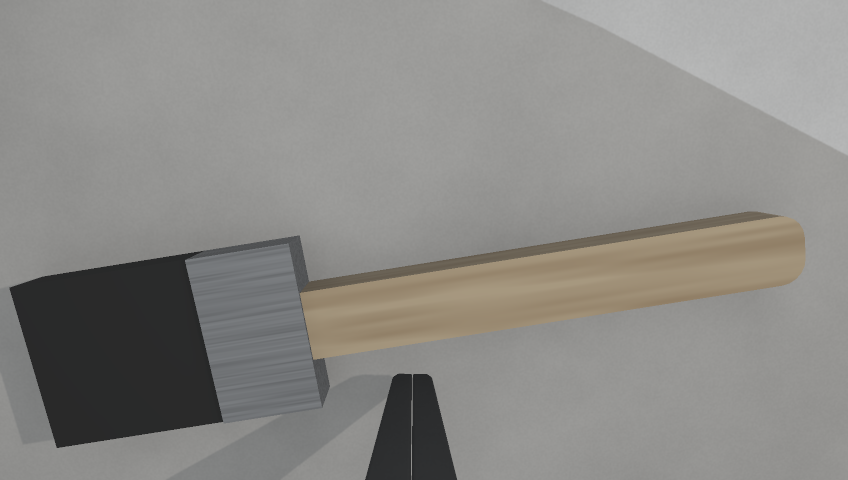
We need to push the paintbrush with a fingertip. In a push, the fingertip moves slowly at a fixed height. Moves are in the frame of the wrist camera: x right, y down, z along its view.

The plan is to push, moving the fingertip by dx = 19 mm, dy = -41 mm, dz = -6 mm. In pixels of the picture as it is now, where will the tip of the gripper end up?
[484, 229]

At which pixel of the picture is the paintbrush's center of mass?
[340, 315]

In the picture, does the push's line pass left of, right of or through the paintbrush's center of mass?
Right of it

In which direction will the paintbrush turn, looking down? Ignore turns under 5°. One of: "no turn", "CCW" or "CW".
CCW
